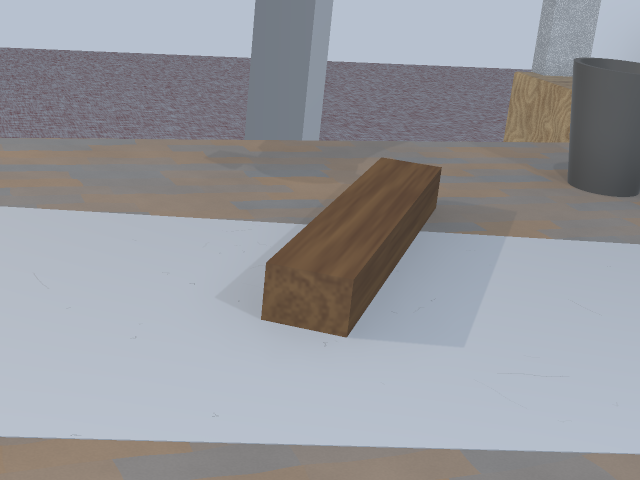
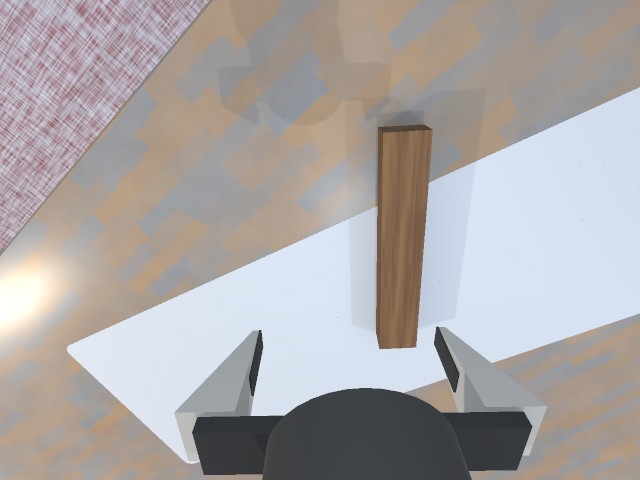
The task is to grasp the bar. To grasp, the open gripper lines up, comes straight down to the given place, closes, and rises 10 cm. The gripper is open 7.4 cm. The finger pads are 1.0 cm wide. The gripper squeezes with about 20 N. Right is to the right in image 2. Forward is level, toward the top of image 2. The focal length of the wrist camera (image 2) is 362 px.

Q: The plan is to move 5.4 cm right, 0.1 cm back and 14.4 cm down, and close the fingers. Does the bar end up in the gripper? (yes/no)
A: yes

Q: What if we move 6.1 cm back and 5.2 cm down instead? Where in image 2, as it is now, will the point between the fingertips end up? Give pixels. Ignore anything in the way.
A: (339, 355)

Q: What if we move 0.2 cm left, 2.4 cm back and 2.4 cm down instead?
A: (339, 339)
